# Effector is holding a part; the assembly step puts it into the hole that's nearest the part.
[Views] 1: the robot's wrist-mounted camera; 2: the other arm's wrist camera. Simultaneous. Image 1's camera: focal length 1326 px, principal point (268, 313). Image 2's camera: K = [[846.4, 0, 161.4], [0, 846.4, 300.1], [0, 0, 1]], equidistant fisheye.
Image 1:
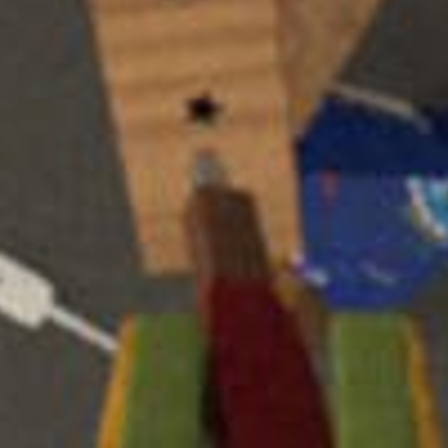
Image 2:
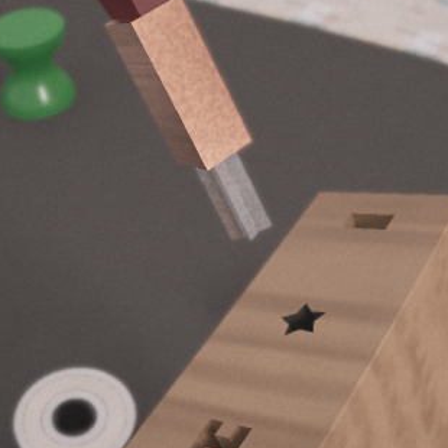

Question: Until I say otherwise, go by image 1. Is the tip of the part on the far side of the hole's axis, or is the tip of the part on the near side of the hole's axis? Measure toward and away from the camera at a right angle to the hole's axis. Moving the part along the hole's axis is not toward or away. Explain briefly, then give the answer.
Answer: Image 1: tip at (205, 158), hole at (202, 109)
Image 2: tip at (252, 230), hole at (302, 320)
Let g be the gap along the axis, d the offset away from image 1's camera, and s the offset to the right in image 1
s ≈ 0.0 mm
In image 1 it looks 6.8 mm out along the axis: 0.51 g + 0.86 d = 6.8
In image 2 it looks 12.6 mm out along the axis: 0.79 g + 0.41 d + 0.44 s = 12.6
Solving: g = 17.1 mm, d = -2.2 mm
Answer: Near side
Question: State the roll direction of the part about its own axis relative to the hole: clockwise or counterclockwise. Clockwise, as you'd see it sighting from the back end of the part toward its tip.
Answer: Clockwise
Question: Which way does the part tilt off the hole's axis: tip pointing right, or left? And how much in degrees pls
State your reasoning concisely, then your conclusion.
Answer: Tip at (205, 158)
50 mm back along its center line: (263, 403)
If it were straight, that would be at (215, 401)
The difference has a component of 47.2 px right
At about 8.85 px/mm, that's 47.2 / 8.85 = 5.3 mm
Its back end leans asin(5.3 / 50) = 6° that way, so its tip points left
Answer: Left, 6°
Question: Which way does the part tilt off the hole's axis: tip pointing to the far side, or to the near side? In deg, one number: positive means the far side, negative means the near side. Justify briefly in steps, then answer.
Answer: If it were straight, the part would be seen about 33° from end-on
It's seen about 35° from end-on
Its back end leans 35 - 33 = 2° to the far side, so its tip points to the near side
Answer: -2
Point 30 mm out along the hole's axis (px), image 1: (208, 224)
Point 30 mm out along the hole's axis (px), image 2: (225, 131)
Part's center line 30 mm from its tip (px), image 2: (142, 13)
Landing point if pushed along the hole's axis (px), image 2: (293, 330)
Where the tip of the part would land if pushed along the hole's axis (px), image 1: (202, 96)
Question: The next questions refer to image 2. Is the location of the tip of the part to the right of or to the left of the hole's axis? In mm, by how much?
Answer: Left, 1.6 mm
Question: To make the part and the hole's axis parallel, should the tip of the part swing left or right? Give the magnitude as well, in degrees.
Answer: Left, 3°
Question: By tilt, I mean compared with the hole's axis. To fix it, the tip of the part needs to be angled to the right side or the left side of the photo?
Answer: It needs to be angled to the left side.
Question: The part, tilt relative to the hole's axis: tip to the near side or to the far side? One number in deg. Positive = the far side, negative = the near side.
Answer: -5
